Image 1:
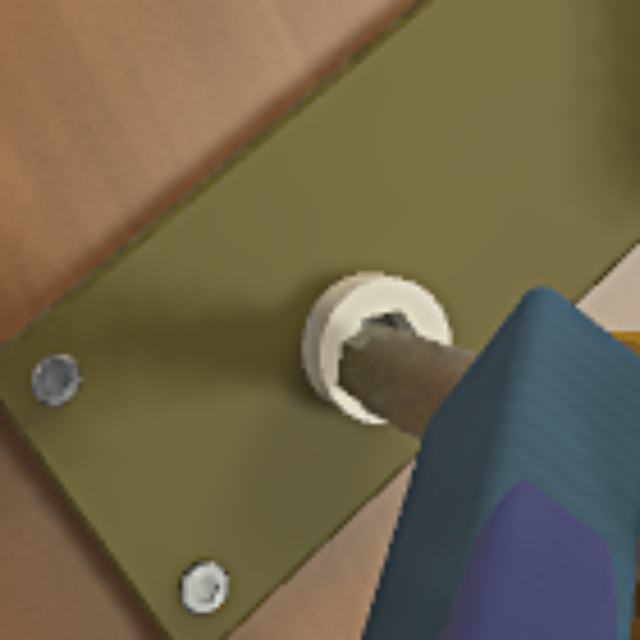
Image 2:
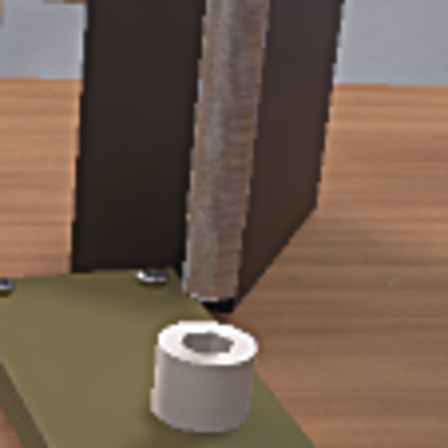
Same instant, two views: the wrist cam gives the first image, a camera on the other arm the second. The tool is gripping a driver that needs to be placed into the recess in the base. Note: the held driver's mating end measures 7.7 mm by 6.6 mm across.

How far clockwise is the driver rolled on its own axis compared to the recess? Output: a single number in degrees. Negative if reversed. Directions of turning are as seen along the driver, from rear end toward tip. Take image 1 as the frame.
-16

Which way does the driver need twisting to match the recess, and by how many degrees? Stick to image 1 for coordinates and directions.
Clockwise, 16°

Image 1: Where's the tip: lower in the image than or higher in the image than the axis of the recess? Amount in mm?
Lower, 0.6 mm

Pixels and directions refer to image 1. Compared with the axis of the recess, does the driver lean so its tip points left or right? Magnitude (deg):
0°

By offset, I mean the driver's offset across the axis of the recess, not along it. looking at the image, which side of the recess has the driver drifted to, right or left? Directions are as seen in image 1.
left

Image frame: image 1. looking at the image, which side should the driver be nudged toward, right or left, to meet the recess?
right

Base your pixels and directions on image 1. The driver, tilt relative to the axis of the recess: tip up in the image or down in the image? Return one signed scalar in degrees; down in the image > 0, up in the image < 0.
0
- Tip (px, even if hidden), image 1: x=371, y=365
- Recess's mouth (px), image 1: x=386, y=350
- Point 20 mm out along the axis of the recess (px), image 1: x=431, y=368
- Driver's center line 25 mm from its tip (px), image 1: x=430, y=390
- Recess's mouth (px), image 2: x=207, y=343
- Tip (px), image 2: x=209, y=291
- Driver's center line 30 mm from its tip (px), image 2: x=231, y=68
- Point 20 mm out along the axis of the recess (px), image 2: x=221, y=204
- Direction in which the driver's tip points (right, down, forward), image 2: [-0.06, 0.85, 0.52]
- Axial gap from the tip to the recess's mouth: 9.0 mm
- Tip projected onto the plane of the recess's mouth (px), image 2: x=202, y=353
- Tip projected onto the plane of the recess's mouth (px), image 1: x=353, y=357

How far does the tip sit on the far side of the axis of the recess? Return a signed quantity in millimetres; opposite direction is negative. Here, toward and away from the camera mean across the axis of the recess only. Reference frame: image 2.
-3.3

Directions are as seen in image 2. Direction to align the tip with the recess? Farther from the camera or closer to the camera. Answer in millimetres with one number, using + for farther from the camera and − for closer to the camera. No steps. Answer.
+3.3
